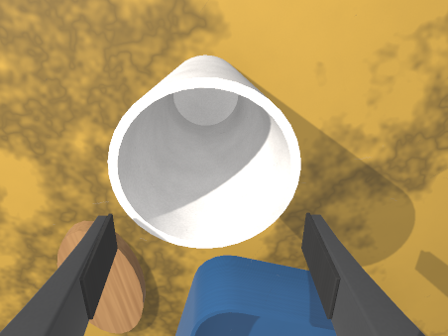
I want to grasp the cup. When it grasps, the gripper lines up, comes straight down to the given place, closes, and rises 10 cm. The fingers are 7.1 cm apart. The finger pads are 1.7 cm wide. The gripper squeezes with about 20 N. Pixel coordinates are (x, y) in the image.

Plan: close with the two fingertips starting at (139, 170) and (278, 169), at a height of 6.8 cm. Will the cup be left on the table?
No.
